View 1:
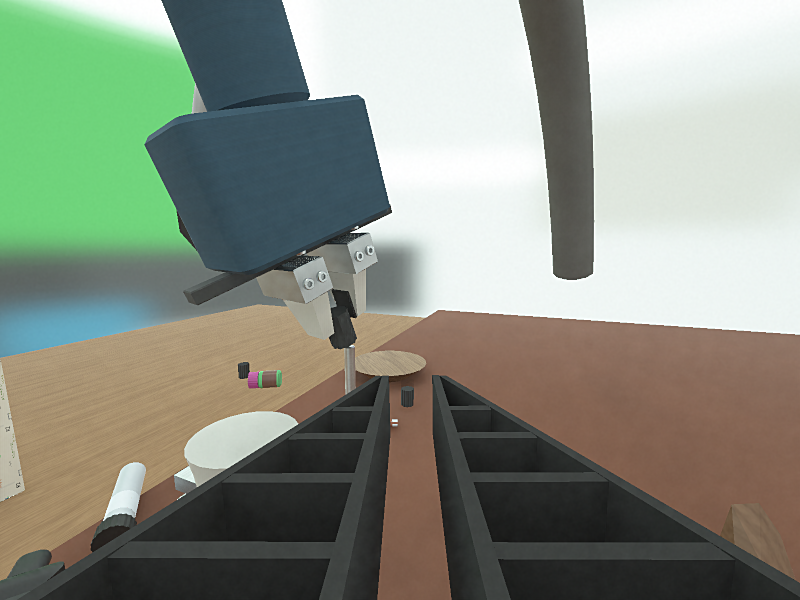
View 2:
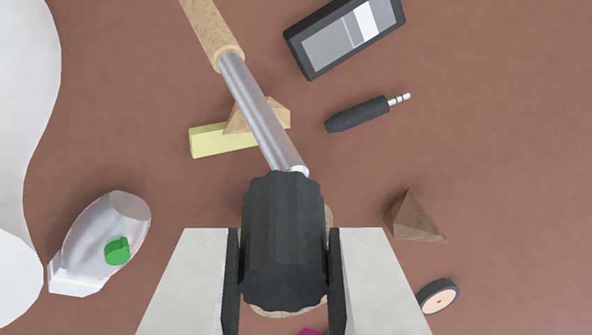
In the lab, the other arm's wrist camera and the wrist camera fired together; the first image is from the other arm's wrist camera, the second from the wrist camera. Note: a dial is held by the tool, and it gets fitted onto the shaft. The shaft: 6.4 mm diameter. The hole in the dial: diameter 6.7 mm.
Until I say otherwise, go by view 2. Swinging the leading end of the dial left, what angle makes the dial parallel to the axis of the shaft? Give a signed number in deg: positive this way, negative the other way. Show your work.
Leading end at (283, 197)
20 mm back along its center line: (283, 288)
If it were straight, that would be at (326, 280)
The difference has a component of 41.2 px left
At about 6.08 px/mm, that's 41.2 / 6.08 = 6.8 mm
Its rear end leans asin(6.8 / 20) = 20° that way, so its leading end points right
So: 20
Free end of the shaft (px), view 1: (349, 345)
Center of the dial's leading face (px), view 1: (344, 341)
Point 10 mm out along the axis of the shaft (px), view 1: (349, 329)
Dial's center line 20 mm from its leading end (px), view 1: (334, 312)
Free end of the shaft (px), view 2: (295, 180)
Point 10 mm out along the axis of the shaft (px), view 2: (315, 216)
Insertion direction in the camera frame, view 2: [-0.36, -0.66, 0.66]
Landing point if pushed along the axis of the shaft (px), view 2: (277, 185)
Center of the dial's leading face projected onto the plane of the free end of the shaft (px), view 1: (344, 347)
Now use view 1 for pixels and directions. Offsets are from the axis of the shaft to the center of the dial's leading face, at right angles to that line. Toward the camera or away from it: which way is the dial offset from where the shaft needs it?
Toward
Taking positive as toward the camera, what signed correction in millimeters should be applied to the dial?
-2.6 mm
